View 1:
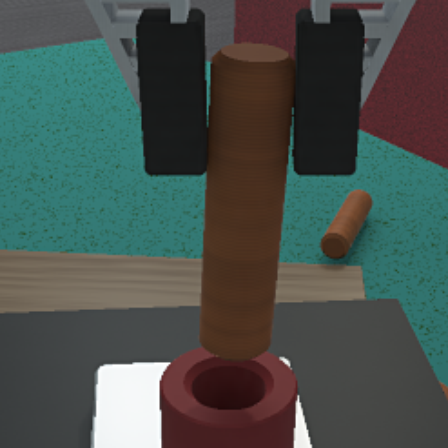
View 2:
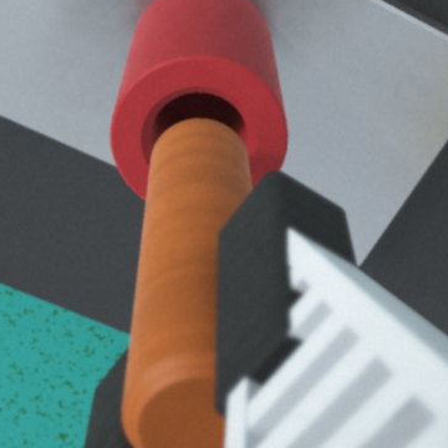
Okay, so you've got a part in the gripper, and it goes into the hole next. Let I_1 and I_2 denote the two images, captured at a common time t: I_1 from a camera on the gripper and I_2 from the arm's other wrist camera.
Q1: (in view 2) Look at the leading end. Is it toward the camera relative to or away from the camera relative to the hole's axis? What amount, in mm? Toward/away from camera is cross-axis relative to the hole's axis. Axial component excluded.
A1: 0.9 mm toward
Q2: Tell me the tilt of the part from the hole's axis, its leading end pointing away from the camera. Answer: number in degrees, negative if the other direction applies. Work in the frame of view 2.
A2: 2
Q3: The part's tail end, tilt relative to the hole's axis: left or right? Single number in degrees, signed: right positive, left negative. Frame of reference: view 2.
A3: 1
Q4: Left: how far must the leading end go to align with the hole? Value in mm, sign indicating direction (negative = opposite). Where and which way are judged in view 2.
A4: 0.1
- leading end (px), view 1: [234, 345]
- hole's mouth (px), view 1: [228, 381]
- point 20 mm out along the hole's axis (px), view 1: [230, 274]
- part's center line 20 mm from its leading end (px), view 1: [242, 232]
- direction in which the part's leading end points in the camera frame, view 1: [-0.07, 0.86, 0.51]
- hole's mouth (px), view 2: [199, 141]
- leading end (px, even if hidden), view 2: [199, 159]
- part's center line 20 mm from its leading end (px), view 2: [200, 243]
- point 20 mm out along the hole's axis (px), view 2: [196, 221]
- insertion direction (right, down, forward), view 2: [-0.01, -0.47, 0.88]
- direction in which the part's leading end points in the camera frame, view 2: [-0.03, -0.44, 0.90]
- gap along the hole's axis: 6.9 mm
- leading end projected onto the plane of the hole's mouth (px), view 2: [200, 135]
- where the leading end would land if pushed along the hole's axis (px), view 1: [233, 380]
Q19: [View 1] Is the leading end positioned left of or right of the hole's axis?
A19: right
